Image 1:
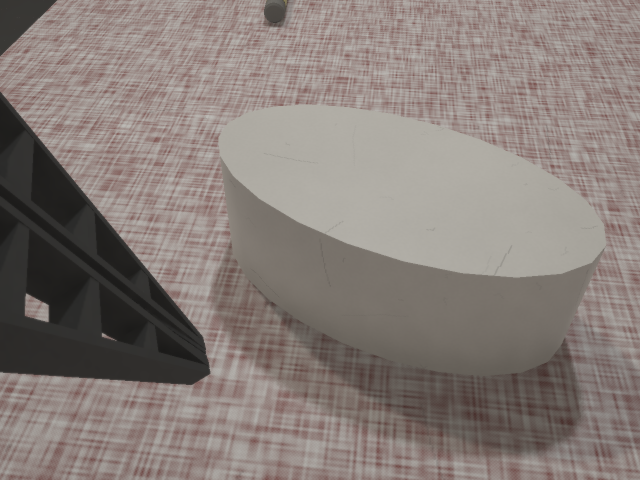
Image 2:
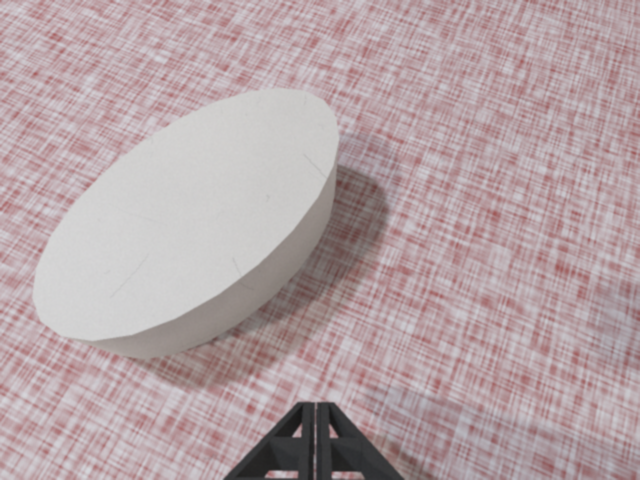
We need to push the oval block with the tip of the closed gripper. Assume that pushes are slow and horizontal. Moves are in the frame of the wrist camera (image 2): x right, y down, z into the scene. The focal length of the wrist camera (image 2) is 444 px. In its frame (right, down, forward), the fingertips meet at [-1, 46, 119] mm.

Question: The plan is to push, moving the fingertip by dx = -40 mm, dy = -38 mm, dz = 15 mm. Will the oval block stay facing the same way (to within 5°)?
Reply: No
